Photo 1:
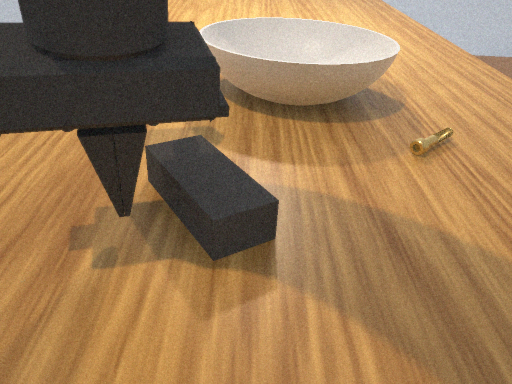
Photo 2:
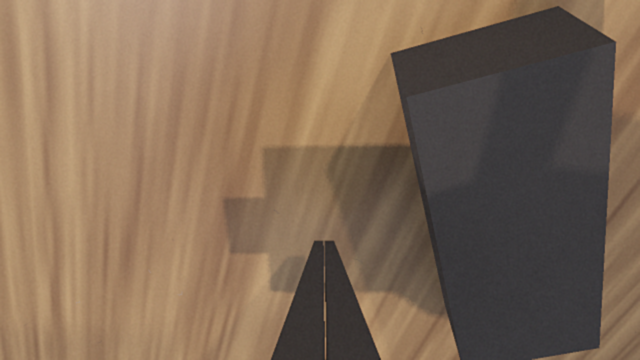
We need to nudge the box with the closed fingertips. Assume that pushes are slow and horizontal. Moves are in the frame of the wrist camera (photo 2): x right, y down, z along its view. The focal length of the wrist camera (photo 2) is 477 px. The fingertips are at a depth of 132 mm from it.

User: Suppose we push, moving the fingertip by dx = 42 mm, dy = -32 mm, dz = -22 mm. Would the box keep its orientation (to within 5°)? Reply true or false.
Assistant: false
